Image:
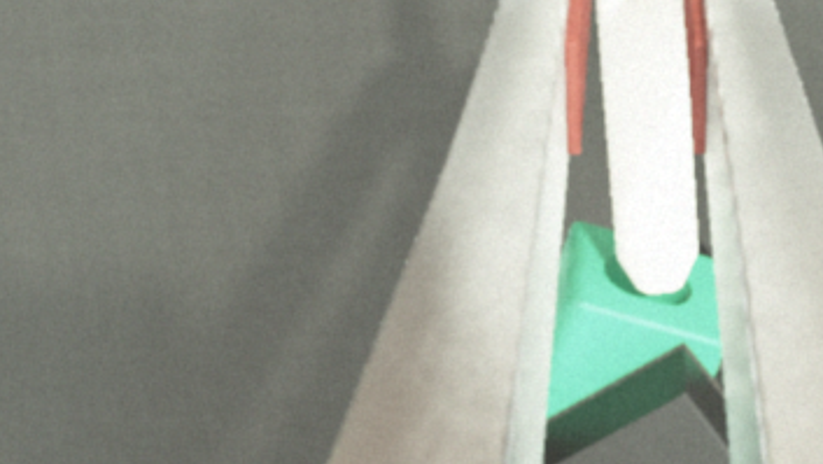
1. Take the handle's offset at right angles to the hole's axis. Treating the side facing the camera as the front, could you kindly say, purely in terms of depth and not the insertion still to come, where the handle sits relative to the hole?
In front of it
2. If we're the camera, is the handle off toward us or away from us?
toward us
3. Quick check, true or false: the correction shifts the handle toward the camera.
False
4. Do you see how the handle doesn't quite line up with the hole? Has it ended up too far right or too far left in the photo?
It's ended up too far right.
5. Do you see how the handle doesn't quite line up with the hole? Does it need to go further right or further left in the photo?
It needs to go further left.
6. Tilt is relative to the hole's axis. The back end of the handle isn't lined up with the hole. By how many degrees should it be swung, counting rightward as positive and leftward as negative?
+21.4°
